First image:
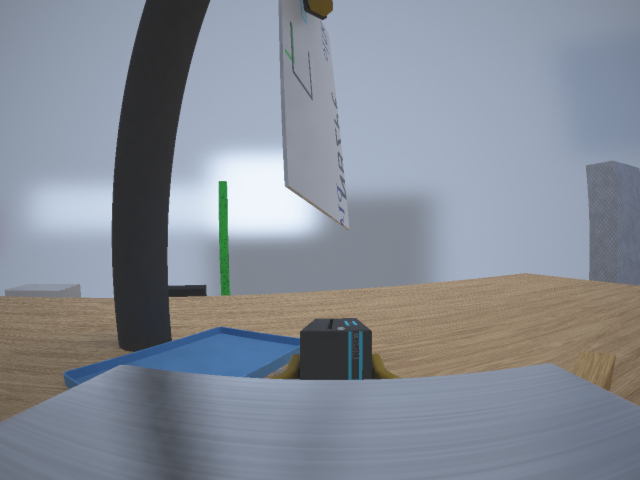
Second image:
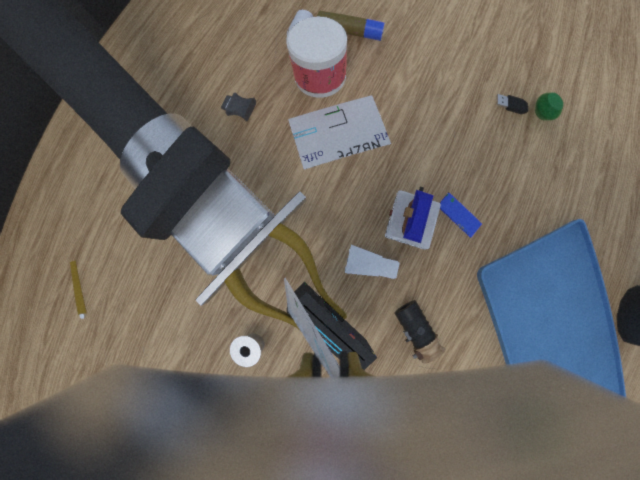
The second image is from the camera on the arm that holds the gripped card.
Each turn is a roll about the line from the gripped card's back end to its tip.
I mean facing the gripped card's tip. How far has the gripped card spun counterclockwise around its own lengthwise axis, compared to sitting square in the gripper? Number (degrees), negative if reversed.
-30
